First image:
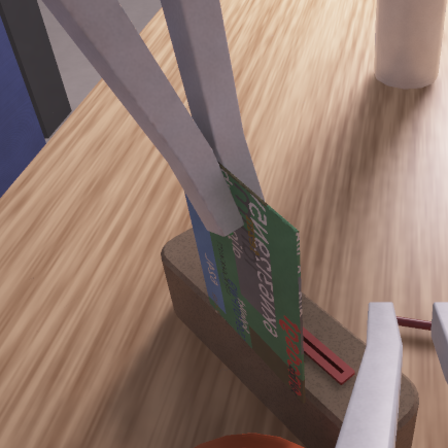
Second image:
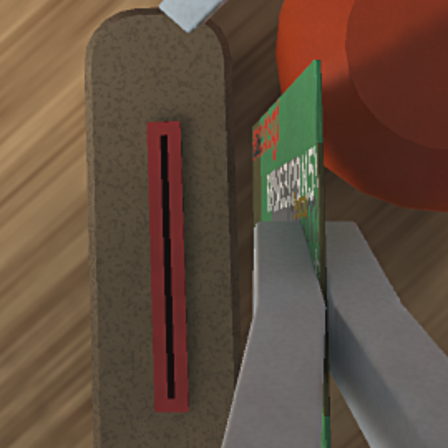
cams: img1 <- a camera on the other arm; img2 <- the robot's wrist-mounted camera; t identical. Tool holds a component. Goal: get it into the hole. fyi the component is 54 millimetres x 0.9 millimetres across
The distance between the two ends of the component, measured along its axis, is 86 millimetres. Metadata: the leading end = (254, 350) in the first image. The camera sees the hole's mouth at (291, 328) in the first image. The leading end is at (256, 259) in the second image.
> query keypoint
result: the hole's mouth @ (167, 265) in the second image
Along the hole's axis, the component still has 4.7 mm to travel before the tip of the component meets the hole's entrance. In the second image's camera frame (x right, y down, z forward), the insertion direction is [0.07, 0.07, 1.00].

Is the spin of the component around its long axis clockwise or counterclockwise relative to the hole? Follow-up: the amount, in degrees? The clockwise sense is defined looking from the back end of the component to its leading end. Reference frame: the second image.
clockwise, 1°

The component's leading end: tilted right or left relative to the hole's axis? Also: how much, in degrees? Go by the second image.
left, 4°

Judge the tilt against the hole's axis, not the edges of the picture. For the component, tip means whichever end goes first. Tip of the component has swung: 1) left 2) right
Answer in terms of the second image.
1

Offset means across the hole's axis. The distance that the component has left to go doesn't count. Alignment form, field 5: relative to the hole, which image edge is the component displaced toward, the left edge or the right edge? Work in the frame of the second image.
Right edge

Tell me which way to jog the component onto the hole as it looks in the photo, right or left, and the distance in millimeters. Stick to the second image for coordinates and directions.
Left, 18.3 millimeters

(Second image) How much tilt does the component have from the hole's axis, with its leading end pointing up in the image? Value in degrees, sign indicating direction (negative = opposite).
-5

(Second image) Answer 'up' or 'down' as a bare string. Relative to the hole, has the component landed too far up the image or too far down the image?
up

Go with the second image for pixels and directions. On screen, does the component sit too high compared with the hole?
Yes
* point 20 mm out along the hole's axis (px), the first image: (289, 292)
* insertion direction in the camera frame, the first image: [0.00, 0.76, 0.65]
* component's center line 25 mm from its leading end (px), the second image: (270, 260)
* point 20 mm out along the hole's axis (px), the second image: (162, 277)
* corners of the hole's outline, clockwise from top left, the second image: (160, 138), (167, 138), (175, 394), (167, 394)
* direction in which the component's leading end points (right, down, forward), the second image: [0.00, 0.16, 0.99]
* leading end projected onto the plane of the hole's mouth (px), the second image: (255, 257)
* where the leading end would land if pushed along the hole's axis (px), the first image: (255, 358)

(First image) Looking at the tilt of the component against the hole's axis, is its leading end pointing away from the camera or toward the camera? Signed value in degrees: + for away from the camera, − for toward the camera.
7
